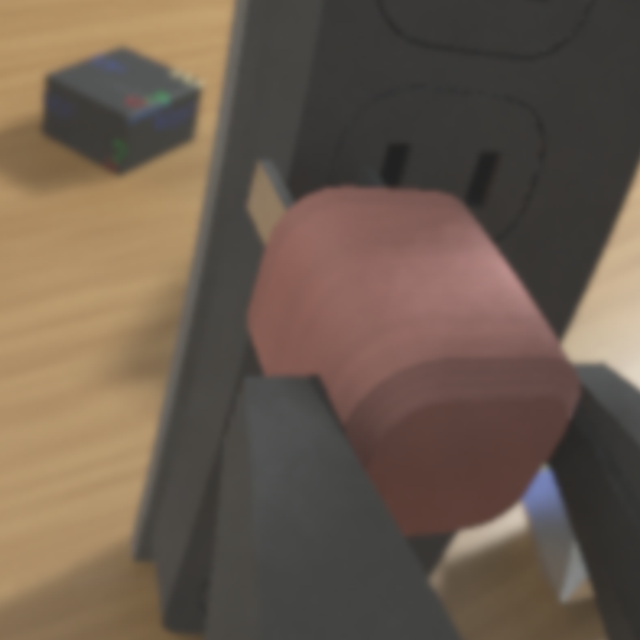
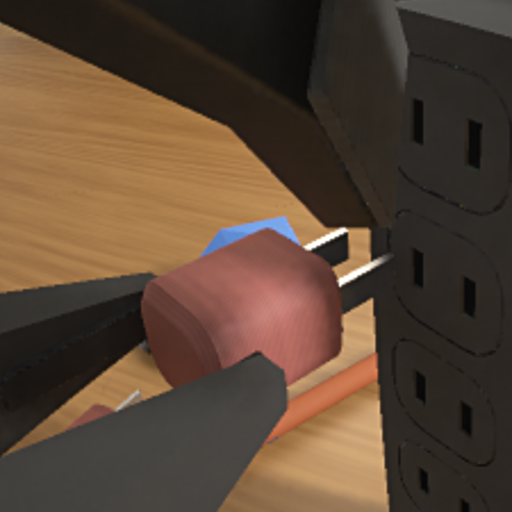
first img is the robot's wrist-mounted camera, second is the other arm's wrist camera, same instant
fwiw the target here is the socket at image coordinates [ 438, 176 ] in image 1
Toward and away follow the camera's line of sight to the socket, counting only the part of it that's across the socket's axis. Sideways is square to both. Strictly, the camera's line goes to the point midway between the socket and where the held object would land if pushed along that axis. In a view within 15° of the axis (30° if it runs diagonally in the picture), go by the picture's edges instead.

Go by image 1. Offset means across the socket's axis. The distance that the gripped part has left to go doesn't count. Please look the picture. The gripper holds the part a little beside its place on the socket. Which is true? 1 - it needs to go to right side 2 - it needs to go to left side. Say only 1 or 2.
1
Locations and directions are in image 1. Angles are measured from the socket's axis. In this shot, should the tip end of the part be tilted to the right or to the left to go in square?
It should be tilted to the right.
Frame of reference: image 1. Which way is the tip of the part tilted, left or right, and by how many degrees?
Left, 3 degrees
